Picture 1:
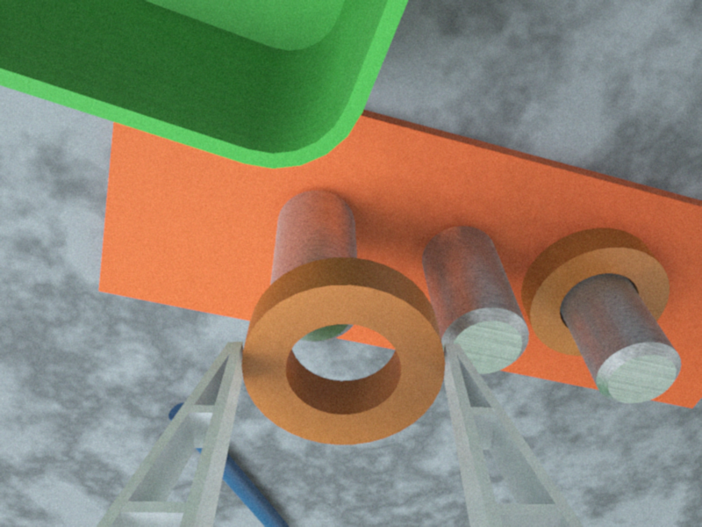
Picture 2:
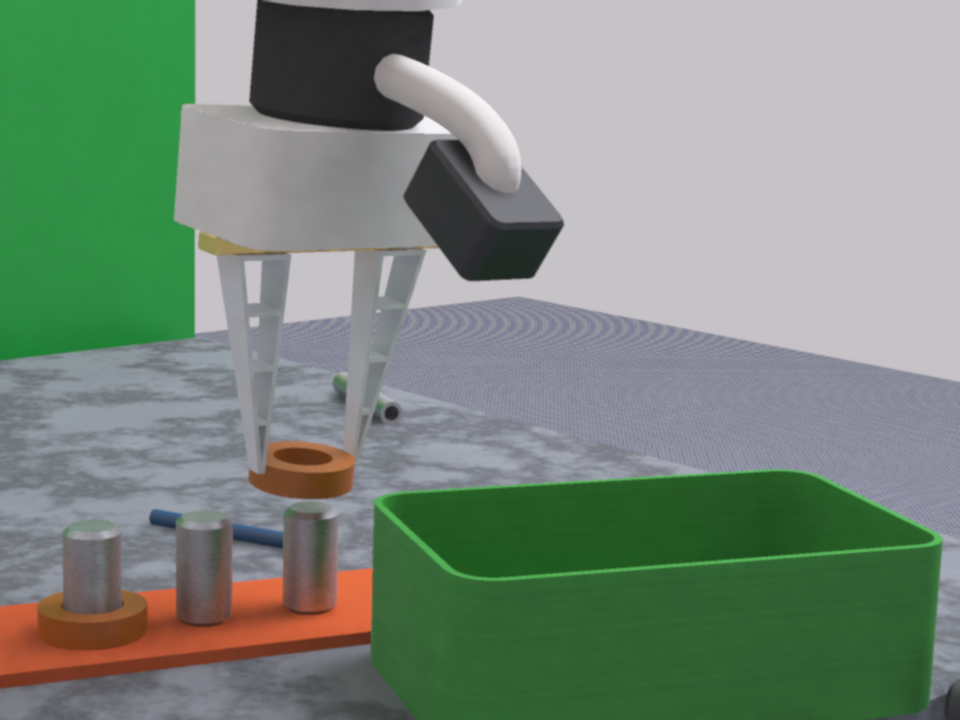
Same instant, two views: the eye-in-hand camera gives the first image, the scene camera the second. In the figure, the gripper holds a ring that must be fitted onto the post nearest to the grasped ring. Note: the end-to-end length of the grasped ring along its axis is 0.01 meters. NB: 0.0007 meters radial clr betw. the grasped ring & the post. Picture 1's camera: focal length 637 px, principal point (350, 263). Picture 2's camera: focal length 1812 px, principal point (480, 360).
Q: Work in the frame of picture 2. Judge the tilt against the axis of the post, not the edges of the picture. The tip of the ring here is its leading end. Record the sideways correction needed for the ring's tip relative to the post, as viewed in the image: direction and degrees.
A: Right, 4°
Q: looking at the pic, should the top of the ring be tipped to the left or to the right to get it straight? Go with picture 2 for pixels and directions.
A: left
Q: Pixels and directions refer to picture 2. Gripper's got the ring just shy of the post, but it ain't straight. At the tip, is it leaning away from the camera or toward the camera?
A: Away
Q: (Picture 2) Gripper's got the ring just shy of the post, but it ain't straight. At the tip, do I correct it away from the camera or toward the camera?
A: Toward
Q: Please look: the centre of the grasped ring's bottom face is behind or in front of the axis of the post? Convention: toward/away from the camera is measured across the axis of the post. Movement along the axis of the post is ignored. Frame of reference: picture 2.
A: in front
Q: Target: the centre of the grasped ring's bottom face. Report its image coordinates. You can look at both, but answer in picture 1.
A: (343, 338)
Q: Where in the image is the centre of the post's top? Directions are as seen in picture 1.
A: (314, 313)
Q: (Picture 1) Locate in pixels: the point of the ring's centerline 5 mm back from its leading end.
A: (343, 355)
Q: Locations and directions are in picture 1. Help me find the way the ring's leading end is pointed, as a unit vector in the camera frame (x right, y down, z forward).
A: [0.00, -0.50, 0.87]
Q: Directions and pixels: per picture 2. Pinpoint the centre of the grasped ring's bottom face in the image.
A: (300, 483)
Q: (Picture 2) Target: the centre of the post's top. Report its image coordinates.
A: (311, 507)
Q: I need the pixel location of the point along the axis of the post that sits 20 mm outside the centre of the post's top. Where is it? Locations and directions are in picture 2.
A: (312, 451)
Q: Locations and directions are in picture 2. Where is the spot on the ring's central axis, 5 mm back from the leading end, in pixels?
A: (301, 469)
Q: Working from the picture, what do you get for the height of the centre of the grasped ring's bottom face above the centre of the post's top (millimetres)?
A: 9.9 mm
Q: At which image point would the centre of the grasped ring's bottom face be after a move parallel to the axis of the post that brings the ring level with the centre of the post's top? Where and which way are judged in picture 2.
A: (300, 510)
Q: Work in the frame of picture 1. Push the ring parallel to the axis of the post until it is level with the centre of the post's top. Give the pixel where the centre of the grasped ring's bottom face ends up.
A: (342, 306)
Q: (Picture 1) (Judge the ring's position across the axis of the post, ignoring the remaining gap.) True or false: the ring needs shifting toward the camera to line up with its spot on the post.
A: False
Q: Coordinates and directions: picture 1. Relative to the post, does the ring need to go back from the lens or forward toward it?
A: Back from the lens, 1.6 mm.
